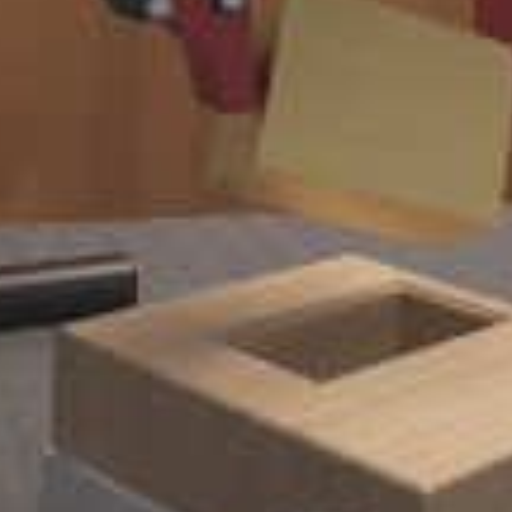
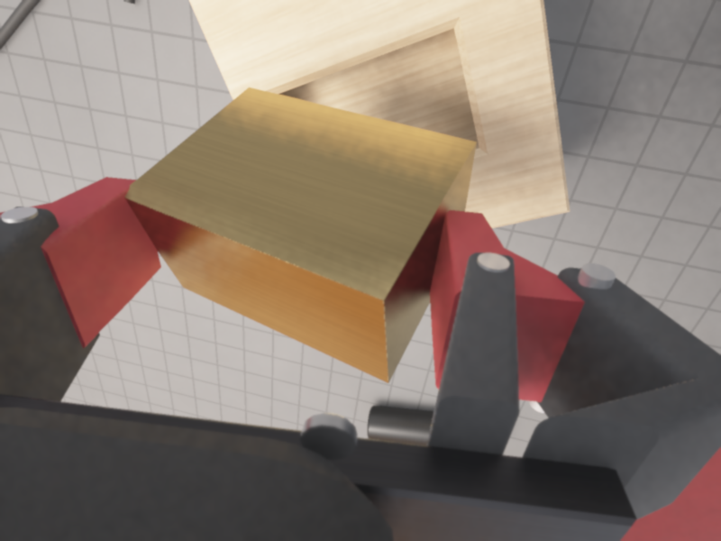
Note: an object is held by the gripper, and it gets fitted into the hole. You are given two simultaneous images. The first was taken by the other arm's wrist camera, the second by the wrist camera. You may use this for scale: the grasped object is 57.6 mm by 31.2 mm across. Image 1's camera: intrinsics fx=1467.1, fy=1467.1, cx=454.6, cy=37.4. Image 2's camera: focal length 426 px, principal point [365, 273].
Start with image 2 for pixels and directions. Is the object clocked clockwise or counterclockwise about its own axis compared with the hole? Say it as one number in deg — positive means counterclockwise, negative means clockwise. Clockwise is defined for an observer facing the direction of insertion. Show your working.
Across its leading end, its midline runs from [265, 141] to [467, 199]
Matched to the hole, that would run from [281, 175] to [463, 157]
So it's rolled about 23° clockwise
Answer: -23
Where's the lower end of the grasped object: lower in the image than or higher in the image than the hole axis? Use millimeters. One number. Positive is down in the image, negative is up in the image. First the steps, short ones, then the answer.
Leading end at [357, 167], hole at [367, 124]
Gap along the axis ≈ 25.3 mm
Pushed straight in, it lands at [374, 143]
Its miss has a component of 18.5 px down in the image
Scale that way ≈ 3.44 px/mm
Offset = 18.5 / 3.44 = 5.4 mm
Answer: 5.4
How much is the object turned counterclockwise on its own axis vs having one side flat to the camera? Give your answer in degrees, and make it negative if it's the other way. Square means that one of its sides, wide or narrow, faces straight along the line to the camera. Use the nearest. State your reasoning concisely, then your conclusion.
Across its leading end, its midline runs from [265, 141] to [467, 199]
Square to the camera, that would run from [264, 89] to [441, 239]
So it's rolled about 34° counterclockwise
Answer: 34
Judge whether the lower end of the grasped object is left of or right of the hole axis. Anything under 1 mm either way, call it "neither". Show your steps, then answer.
Leading end at [357, 167], hole at [367, 124]
Gap along the axis ≈ 25.3 mm
Pushed straight in, it lands at [374, 143]
Its miss has a component of 7.2 px right
Scale that way ≈ 3.29 px/mm
Offset = 7.2 / 3.29 = 2.2 mm
Answer: Right
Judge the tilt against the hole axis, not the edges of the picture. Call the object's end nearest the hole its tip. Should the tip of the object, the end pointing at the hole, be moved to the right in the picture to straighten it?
No
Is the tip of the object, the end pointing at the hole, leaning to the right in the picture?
Yes
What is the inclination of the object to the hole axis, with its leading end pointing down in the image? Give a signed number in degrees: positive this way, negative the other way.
-21
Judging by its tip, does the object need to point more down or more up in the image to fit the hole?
down
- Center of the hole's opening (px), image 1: [364, 326]
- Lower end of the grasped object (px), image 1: [351, 208]
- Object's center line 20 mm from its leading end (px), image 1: [364, 122]
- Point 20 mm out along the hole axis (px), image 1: [369, 237]
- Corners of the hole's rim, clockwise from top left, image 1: [212, 335], [402, 283], [506, 317], [319, 378]
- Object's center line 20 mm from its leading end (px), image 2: [315, 220]
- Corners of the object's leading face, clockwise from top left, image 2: [249, 86], [476, 142], [459, 244], [278, 184]
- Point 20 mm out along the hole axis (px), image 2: [353, 140]
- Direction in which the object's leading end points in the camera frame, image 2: [0.47, -0.72, 0.51]
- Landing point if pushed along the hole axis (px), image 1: [345, 319]
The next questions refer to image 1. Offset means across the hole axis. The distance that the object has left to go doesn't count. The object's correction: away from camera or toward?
Toward the camera.
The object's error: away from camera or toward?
Away from the camera.
